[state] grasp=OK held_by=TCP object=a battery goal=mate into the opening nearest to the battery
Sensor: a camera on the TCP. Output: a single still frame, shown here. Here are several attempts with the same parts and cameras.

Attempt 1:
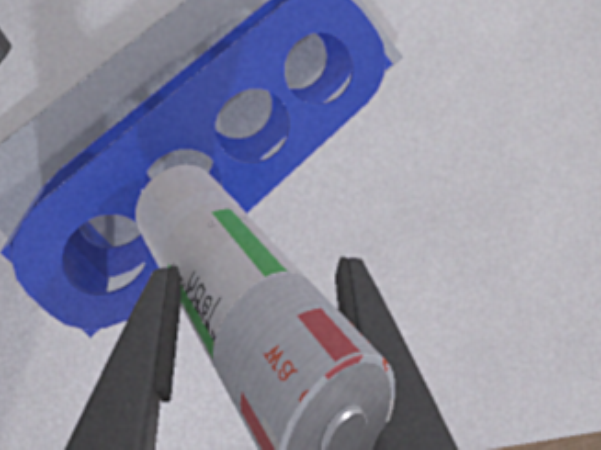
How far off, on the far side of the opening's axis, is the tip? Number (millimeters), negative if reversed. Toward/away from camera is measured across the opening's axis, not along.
-0.4

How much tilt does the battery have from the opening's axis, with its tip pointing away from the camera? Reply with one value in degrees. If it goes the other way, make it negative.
-8
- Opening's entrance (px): (182, 188)
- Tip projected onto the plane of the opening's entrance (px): (176, 188)

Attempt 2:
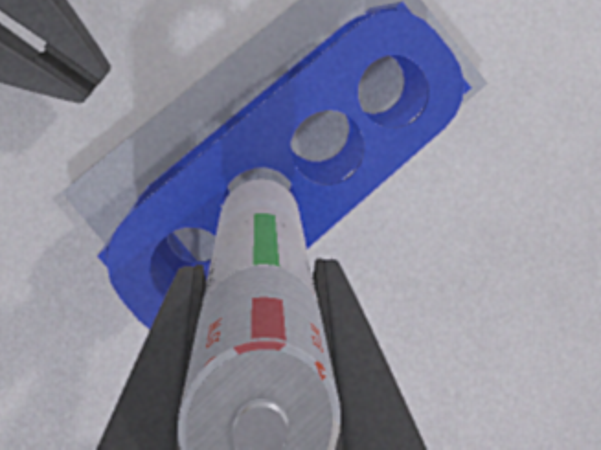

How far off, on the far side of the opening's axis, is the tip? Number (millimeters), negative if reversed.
0.0

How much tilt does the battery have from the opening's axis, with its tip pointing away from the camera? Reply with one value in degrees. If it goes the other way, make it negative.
0
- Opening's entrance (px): (259, 206)
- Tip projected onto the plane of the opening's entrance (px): (259, 206)

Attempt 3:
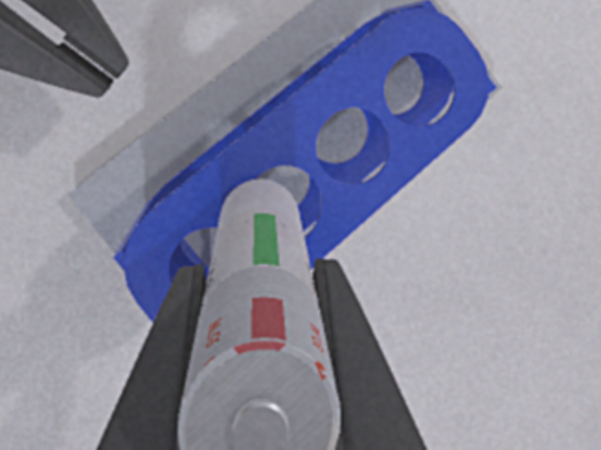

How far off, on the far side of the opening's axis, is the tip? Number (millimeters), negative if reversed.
0.6

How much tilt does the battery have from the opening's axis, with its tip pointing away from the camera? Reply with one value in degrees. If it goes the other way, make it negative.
-1
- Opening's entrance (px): (283, 205)
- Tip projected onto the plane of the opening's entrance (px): (259, 213)

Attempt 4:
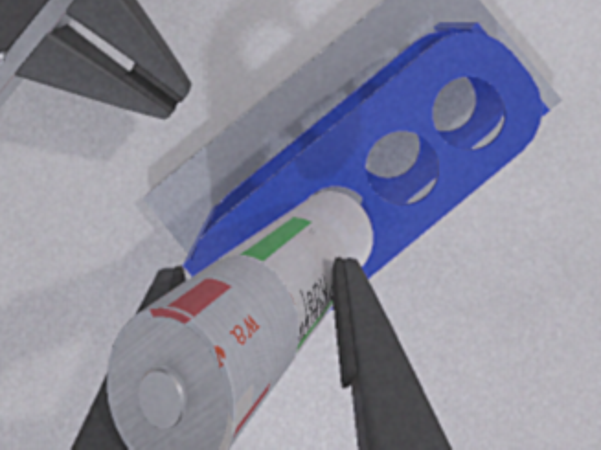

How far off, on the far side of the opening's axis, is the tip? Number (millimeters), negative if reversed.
-4.0

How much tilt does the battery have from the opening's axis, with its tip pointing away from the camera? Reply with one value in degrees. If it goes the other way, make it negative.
8
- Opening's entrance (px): (335, 223)
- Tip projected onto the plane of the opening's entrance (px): (331, 210)

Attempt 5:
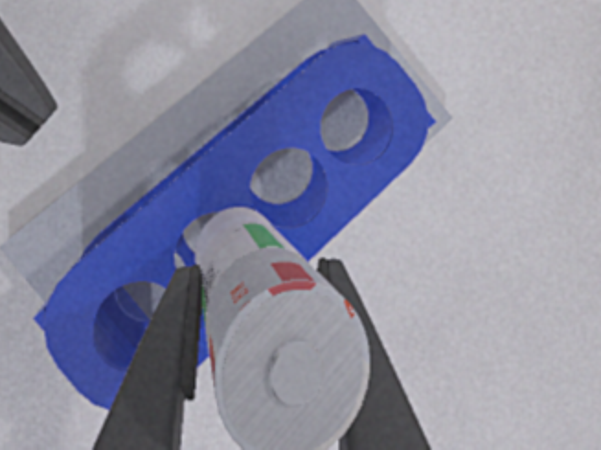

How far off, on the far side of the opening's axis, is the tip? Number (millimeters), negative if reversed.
-1.9

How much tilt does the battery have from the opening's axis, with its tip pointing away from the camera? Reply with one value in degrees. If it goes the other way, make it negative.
7
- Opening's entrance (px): (216, 254)
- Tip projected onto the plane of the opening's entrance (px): (235, 245)

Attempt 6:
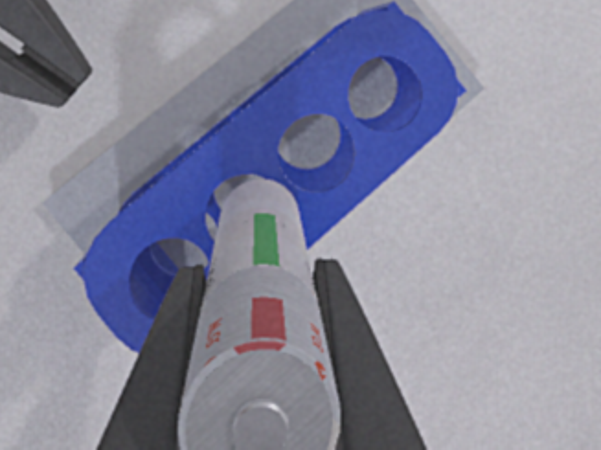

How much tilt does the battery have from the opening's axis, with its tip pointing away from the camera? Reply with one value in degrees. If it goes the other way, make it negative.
-2
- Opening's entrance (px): (245, 215)
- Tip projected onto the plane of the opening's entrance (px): (259, 214)
